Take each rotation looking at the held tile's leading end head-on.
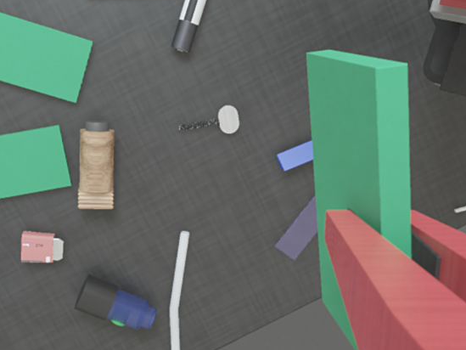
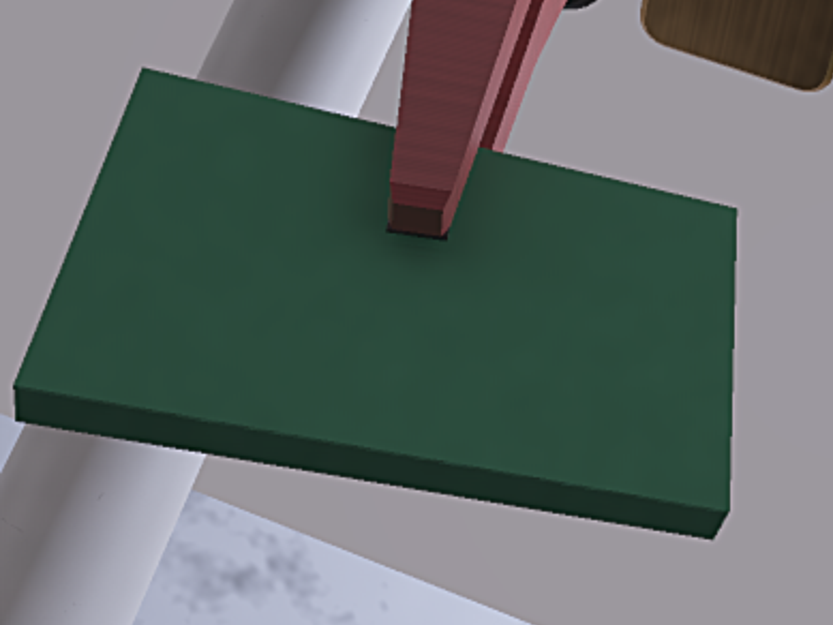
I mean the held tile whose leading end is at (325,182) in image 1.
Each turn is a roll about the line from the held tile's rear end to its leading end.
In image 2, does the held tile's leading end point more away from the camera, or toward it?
Toward
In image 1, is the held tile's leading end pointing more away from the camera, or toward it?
Away
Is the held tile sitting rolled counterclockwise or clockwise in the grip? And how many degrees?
Clockwise, 7 degrees
